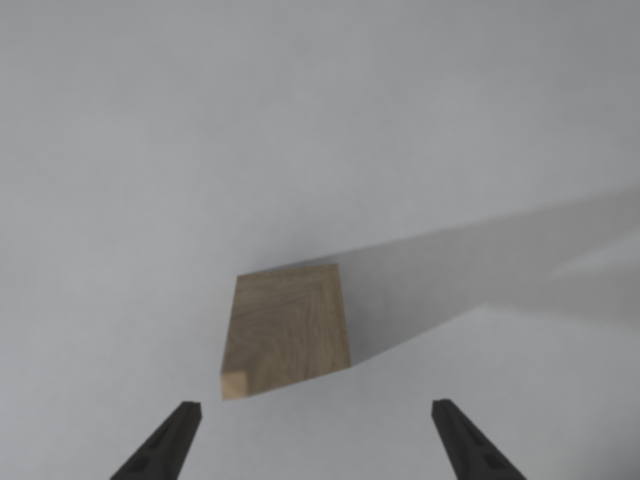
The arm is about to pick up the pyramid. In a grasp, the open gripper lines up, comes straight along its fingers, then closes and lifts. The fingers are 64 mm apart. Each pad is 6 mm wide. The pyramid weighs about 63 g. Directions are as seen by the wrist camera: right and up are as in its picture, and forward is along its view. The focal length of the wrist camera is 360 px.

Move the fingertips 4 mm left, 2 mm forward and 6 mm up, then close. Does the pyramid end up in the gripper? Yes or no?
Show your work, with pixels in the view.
Open fingertips: (188, 386) and (413, 384)
Their height above the table: 66 mm
Way in: clear.
The fingers overlap it by 4 mm from their tips.
They meet a corner or a slope.
That's too steep for friction to hold.
Answer: No

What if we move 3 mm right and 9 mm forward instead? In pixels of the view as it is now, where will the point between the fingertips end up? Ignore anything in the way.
(327, 394)

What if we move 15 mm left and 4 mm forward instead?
(265, 401)
